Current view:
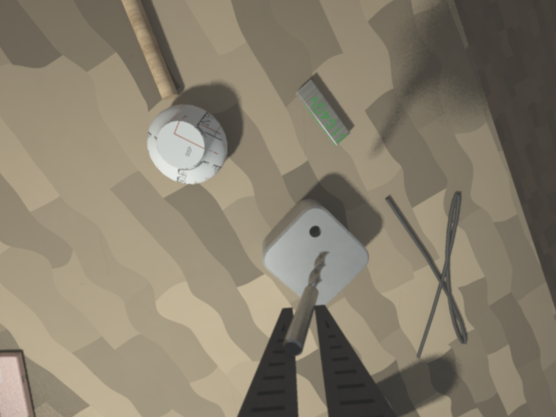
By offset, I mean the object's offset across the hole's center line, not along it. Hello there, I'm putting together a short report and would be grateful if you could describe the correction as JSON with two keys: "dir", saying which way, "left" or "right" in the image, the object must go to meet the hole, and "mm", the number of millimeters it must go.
{"dir": "right", "mm": 3}
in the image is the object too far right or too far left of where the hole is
too far left
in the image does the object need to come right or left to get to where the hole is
right
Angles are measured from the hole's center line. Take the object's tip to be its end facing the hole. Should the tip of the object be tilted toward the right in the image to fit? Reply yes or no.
no
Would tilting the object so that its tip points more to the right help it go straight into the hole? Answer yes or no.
no
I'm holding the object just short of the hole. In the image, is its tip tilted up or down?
Up
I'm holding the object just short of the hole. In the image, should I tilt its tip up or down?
Down
